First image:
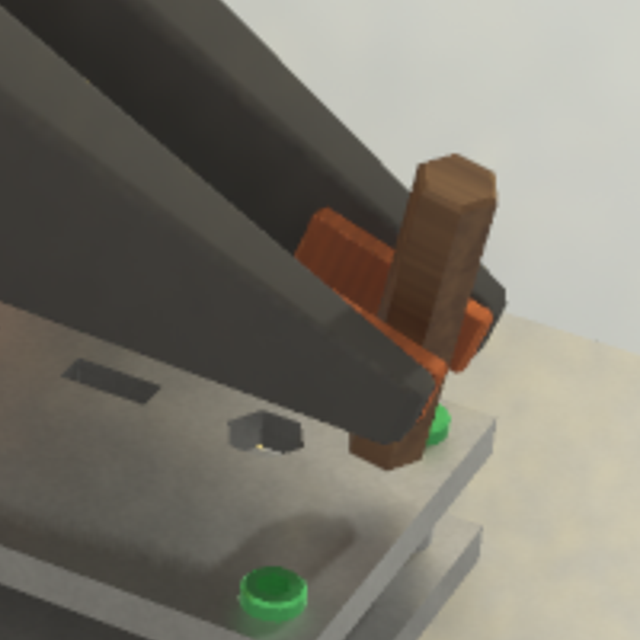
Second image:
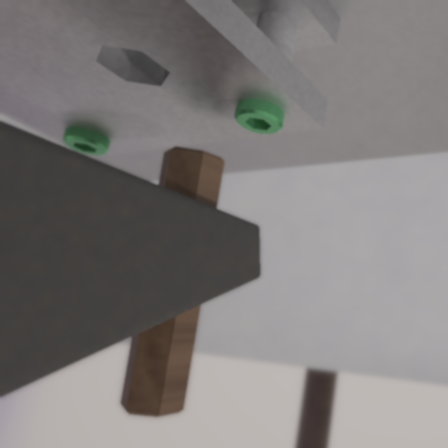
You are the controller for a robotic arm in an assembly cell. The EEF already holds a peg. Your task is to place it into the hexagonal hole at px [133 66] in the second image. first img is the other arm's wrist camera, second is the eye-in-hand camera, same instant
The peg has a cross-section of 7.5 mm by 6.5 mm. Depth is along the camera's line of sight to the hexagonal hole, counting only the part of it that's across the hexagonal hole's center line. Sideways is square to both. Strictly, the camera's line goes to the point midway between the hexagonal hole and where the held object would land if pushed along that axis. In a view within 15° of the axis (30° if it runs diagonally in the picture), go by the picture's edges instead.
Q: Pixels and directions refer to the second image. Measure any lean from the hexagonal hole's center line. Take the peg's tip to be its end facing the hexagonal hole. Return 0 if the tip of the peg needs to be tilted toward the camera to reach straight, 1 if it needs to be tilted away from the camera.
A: 1
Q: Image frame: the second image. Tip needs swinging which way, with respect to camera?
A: Away from the camera.
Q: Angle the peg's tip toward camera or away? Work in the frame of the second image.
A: away
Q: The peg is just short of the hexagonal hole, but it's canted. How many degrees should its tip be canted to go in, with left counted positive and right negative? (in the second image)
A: -4°
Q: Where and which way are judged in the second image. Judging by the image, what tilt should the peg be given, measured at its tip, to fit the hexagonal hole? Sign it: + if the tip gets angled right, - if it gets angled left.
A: 4°
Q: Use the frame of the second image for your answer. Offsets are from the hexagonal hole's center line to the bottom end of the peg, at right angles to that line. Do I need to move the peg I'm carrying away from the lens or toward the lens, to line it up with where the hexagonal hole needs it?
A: I need to move it toward the lens.
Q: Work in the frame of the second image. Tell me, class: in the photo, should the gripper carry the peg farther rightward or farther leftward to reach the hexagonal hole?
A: It should carry it farther leftward.
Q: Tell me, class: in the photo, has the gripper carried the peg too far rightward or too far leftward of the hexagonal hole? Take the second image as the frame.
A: It has carried it too far rightward.
